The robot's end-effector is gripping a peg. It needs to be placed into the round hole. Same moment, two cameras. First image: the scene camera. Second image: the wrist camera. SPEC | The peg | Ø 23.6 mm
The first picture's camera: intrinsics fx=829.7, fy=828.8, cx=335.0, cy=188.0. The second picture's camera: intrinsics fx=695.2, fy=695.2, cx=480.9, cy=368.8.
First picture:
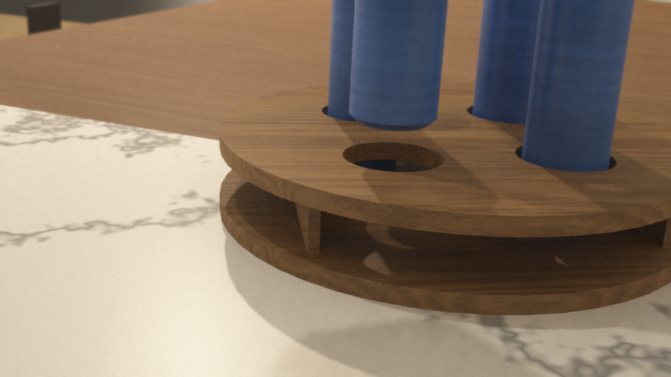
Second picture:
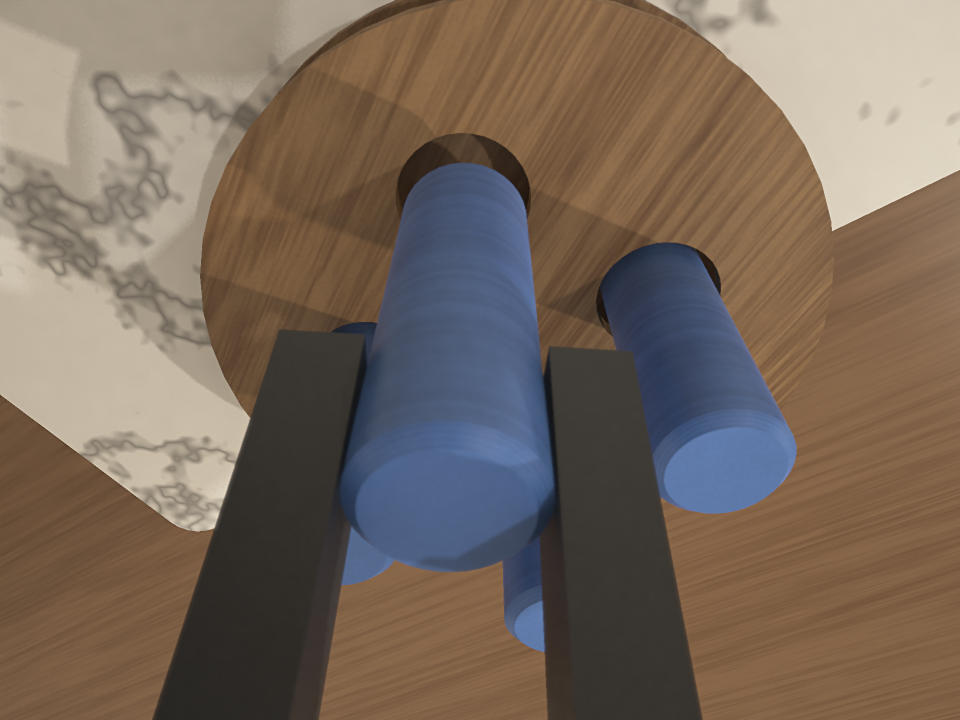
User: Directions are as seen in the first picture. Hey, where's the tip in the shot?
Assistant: (392, 121)
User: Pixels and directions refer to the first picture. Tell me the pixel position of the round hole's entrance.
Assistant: (393, 156)
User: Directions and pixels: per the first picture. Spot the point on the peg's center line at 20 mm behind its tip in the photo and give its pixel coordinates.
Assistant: (397, 46)
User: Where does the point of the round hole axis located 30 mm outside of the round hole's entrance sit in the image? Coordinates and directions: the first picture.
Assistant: (400, 45)
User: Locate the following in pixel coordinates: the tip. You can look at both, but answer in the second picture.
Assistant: (464, 218)
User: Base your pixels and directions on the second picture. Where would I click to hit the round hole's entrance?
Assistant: (463, 200)
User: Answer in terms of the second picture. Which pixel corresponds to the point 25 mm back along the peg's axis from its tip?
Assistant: (460, 284)
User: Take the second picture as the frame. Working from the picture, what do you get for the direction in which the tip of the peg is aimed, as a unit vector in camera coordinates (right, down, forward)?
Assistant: [0.01, -0.60, 0.80]
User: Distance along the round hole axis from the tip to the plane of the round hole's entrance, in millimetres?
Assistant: 10 mm
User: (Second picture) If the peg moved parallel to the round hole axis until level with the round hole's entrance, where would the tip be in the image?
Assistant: (465, 198)
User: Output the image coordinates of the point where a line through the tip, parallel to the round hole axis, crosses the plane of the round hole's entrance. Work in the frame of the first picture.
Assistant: (390, 156)
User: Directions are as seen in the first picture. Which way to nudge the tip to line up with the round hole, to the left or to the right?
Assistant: Right
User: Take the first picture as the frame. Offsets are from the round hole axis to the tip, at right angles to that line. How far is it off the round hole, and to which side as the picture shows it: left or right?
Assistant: 1 mm to the left
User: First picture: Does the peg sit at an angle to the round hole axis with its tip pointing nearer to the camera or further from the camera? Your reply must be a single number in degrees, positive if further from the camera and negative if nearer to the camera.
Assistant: 0
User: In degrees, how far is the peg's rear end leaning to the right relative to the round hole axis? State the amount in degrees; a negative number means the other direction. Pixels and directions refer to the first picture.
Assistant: 0
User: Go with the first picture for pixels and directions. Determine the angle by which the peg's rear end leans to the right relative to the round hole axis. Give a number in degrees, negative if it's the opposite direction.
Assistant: 0
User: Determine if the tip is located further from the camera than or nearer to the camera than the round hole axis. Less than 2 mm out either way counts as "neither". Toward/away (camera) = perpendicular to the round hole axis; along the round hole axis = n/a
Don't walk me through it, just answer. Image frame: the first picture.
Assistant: neither
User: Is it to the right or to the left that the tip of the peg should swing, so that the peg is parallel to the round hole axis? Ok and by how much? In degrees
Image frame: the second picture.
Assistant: 0°
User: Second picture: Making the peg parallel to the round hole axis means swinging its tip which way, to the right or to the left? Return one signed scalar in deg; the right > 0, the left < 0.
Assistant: 0
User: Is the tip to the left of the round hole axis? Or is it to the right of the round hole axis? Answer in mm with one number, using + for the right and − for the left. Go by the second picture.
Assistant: 0
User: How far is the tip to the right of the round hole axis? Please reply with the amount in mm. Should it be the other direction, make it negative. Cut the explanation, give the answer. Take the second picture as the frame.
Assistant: 0
